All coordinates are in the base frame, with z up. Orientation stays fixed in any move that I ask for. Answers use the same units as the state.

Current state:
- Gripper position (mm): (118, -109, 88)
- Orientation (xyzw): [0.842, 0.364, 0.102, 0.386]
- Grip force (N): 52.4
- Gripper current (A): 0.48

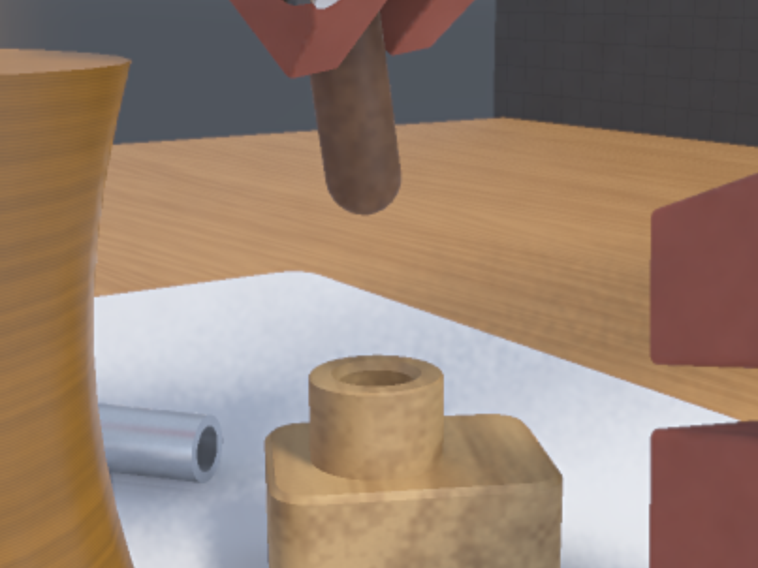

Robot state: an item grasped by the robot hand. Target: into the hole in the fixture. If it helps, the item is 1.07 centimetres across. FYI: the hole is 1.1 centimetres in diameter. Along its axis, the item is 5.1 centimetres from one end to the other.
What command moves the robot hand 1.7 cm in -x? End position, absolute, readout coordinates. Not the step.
(101, -109, 88)
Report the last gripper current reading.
0.48 A
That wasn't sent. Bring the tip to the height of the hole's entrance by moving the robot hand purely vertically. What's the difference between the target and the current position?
(0, 0, -24)
